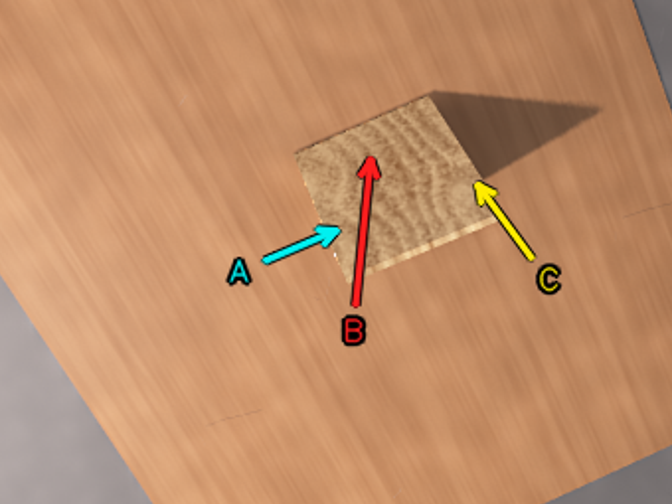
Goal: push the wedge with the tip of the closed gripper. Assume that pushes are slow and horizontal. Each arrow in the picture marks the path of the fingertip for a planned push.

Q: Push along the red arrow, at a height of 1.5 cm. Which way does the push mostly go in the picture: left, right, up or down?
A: up

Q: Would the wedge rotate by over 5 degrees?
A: Yes
